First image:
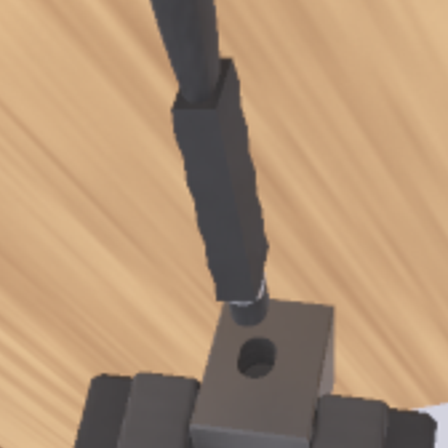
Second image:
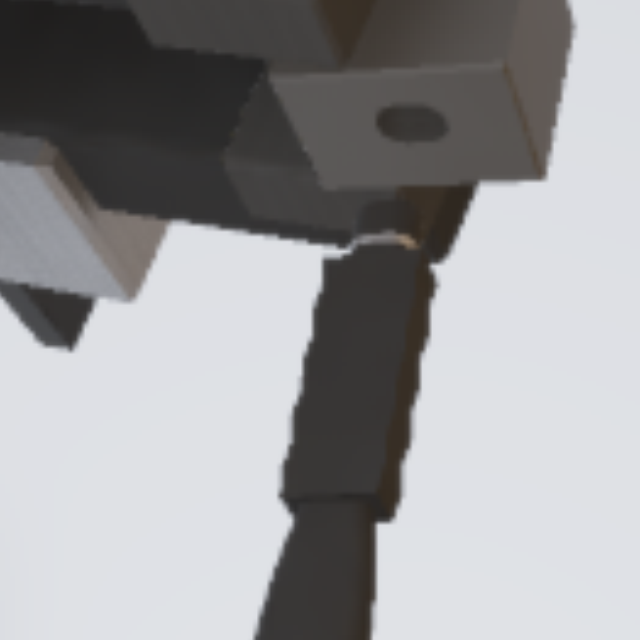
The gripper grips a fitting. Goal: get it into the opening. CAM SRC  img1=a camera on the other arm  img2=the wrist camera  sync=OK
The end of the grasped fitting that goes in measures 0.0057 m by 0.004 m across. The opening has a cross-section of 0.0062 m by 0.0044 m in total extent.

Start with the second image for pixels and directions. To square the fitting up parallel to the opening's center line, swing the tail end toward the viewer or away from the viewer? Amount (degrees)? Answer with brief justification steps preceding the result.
If it were straight, the fitting would be seen about 55° from end-on
It's seen about 49° from end-on
Its tail end leans 55 - 49 = 6° toward the viewer, so its tip points away from the viewer
Answer: 6° away
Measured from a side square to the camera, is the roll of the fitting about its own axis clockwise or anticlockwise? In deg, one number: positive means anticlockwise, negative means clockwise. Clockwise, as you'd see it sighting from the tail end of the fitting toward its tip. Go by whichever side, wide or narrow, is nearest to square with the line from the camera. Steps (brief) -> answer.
Across its tip, its midline runs from (358, 221) to (424, 213)
Square to the camera, that would run from (356, 209) to (425, 224)
So it's rolled about 26° anticlockwise
Answer: 26
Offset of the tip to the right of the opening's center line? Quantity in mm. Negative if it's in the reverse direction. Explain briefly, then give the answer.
Tip at (390, 217), opening at (411, 124)
Gap along the axis ≈ 8.9 mm
Pushed straight in, it lands at (411, 123)
Its miss has a component of 0.8 px to the left
Scale that way ≈ 12.21 px/mm
Offset = 0.8 / 12.21 = 0.1 mm
Answer: -0.1
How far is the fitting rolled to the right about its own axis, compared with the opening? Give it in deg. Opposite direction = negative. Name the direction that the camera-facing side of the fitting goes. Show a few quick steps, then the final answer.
Across its tip, its midline runs from (358, 221) to (424, 213)
Matched to the opening, that would run from (357, 220) to (424, 214)
So it's rolled about 2° to the left
Answer: -2
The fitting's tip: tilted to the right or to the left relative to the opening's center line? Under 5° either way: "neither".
neither
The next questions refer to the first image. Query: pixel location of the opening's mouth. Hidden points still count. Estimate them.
(256, 357)
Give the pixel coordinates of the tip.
(250, 309)
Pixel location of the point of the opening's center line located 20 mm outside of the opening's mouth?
(243, 237)
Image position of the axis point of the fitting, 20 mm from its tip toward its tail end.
(218, 158)
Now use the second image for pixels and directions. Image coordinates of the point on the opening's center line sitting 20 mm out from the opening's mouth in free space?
(365, 337)
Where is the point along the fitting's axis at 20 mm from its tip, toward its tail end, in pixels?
(352, 423)
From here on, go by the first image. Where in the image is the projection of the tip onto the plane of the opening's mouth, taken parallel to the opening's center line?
(256, 357)
